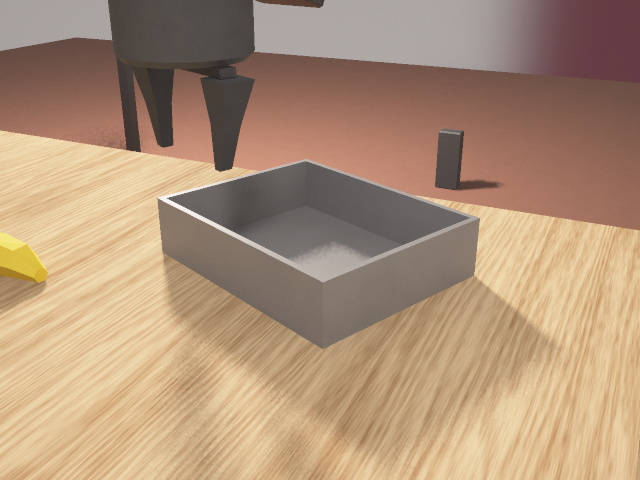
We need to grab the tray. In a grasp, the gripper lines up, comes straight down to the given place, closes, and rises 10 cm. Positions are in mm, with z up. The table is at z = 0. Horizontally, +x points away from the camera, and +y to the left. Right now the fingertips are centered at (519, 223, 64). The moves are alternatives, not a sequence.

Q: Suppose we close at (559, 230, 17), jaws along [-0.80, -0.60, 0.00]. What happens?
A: It's held firmly, and lifts cleanly.

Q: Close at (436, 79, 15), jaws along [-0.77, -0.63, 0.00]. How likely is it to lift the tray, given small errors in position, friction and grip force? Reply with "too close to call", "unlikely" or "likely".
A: likely

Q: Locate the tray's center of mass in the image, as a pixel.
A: (313, 245)

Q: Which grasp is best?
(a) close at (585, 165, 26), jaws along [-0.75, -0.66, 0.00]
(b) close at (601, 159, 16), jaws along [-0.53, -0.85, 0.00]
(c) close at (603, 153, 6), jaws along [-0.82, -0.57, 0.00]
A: (a)

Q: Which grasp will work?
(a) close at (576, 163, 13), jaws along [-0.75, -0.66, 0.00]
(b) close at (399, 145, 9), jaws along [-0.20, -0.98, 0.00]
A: (a)

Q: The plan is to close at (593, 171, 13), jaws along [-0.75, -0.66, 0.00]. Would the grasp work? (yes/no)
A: yes
